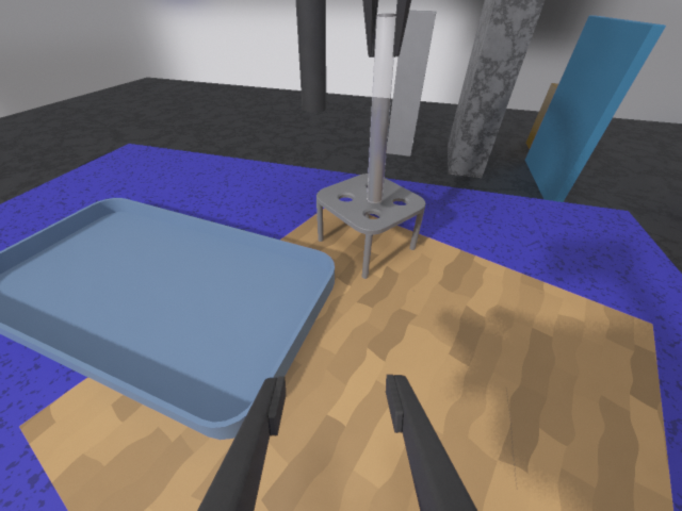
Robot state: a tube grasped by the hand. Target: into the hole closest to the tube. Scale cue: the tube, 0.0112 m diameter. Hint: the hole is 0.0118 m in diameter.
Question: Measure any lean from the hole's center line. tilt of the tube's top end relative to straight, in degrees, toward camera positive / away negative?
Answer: -11.3°

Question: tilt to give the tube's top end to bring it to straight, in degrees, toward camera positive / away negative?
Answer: +11.3°

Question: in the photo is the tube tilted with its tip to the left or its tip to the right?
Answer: right
